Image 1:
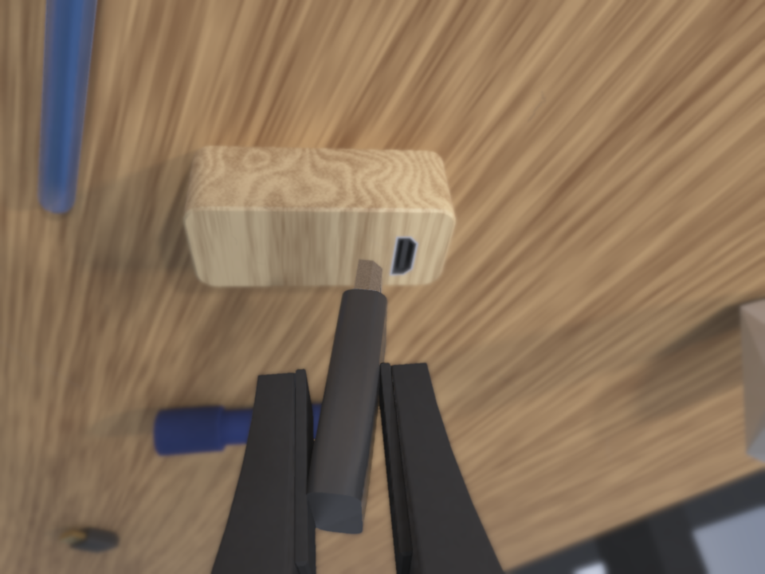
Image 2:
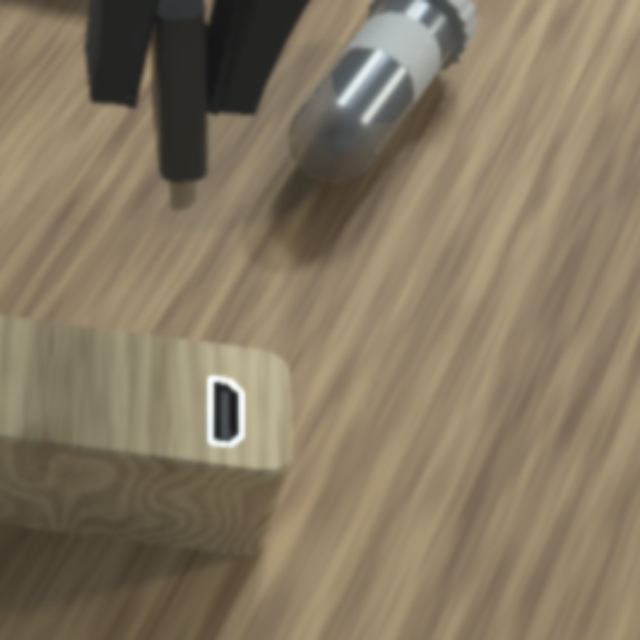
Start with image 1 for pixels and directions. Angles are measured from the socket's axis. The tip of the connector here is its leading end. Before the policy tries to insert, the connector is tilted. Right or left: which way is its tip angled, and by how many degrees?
Right, 11 degrees
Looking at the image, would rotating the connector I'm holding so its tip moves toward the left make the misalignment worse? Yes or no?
No
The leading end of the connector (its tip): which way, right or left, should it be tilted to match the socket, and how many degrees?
Left, 11°
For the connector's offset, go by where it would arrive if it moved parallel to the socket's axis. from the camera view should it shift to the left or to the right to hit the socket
to the right
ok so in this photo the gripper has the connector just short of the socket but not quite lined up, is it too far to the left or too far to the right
too far to the left
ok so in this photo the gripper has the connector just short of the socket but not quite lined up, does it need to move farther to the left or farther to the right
farther to the right
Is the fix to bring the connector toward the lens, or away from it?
Away from the lens, 27.4 mm.
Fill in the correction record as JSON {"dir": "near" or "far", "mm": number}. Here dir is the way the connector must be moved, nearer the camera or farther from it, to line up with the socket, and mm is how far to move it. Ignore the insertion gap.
{"dir": "far", "mm": 27.4}
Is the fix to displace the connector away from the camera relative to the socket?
Yes
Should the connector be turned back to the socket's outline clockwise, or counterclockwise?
clockwise
